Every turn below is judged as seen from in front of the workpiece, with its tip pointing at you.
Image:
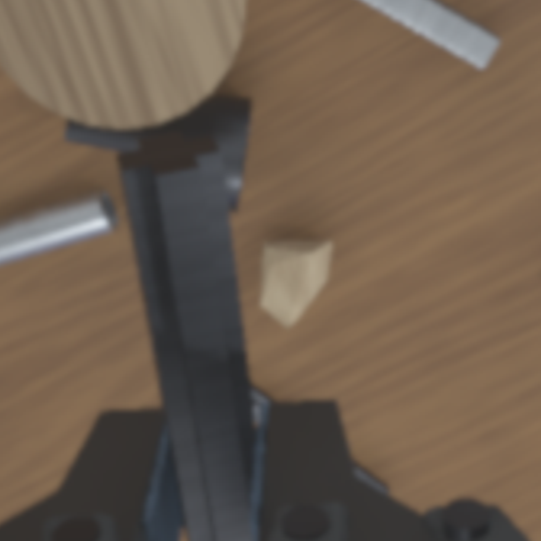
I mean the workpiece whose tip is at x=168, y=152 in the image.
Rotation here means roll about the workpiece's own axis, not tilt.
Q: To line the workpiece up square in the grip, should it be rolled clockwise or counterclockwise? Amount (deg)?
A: Clockwise, 19°
